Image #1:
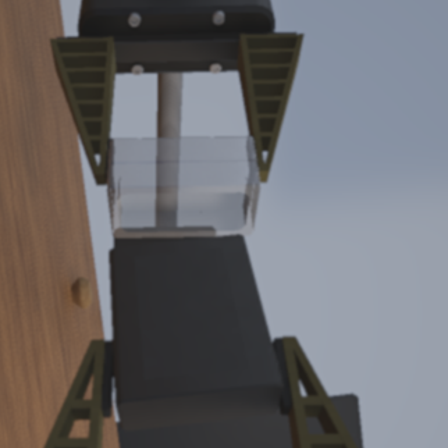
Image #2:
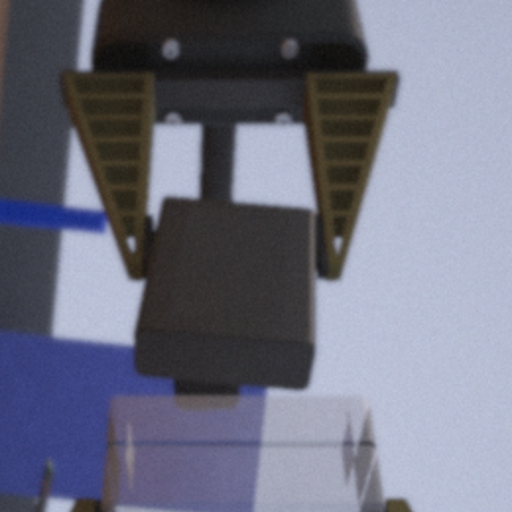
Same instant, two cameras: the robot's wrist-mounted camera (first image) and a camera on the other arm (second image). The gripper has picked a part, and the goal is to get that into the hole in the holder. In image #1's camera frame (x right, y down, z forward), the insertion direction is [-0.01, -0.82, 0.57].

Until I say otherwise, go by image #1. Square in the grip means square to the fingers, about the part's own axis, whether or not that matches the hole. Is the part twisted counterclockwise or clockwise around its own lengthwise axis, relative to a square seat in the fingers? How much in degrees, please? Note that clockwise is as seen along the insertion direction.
counterclockwise, 3°

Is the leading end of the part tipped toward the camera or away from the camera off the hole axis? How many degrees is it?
away, 4°

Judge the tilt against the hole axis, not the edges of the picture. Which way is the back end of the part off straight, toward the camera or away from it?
Toward the camera, by 4°.

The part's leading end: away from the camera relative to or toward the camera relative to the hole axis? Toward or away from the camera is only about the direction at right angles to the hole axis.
toward

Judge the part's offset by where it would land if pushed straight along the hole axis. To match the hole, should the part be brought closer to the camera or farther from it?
Farther

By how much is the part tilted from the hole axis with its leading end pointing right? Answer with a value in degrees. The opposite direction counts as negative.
-5

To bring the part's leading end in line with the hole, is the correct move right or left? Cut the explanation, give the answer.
right

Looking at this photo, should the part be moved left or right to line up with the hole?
It should be moved right.
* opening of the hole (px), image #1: (183, 213)
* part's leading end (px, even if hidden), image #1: (177, 257)
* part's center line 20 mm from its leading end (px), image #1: (185, 310)
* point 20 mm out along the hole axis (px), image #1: (185, 261)
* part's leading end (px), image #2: (223, 361)
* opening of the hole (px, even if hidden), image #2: (238, 432)
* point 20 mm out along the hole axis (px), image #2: (235, 355)
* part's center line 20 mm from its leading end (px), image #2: (229, 301)
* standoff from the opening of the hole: 2.30 cm
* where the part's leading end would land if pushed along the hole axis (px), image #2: (224, 448)
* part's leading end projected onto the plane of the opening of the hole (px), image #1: (175, 201)

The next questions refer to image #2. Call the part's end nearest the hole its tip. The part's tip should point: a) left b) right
b

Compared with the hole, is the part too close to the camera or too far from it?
Too far

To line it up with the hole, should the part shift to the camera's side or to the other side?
the camera's side
